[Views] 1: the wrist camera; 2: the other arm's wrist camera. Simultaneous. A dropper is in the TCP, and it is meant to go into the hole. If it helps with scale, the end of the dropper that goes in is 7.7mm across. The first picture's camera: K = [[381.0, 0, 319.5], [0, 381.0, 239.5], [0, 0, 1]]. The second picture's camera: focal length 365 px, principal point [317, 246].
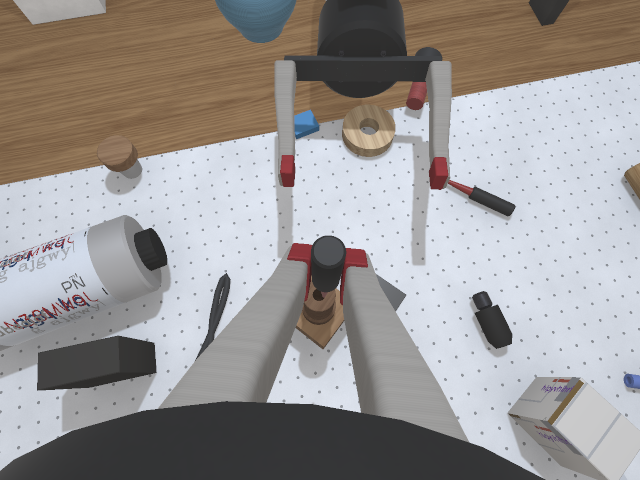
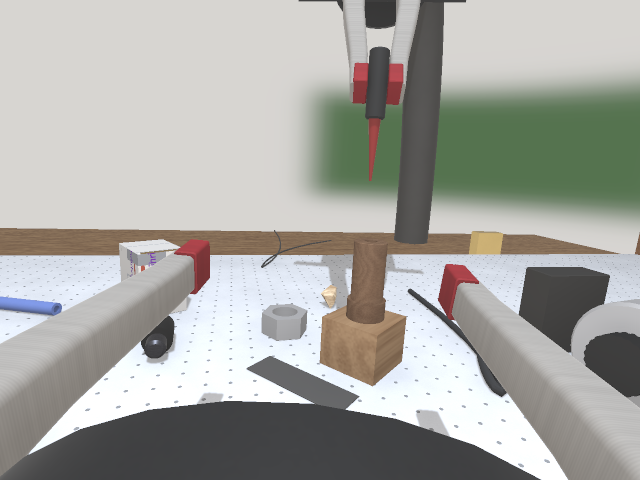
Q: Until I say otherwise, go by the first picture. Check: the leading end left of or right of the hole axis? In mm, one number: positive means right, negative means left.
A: 2
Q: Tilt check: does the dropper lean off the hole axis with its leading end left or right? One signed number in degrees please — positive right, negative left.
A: 0
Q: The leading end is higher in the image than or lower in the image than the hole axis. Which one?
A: Lower
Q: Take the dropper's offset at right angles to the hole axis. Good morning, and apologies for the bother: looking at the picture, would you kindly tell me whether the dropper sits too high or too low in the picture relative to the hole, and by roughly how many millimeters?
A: Too low, by 8 mm
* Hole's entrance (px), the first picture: [319, 294]
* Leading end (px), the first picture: [323, 296]
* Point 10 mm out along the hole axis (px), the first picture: [319, 291]
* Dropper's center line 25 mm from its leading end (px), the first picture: [325, 285]
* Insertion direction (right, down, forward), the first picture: [-0.01, 0.33, 0.94]
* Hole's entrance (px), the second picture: [371, 241]
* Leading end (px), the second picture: [370, 180]
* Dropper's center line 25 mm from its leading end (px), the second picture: [373, 140]
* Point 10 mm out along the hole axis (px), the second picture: [372, 225]
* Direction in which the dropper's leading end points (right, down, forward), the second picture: [-0.05, 0.98, 0.21]
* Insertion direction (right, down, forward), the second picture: [-0.05, 0.98, 0.20]
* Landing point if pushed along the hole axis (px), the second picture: [365, 238]
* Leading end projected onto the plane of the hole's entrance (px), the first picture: [322, 307]
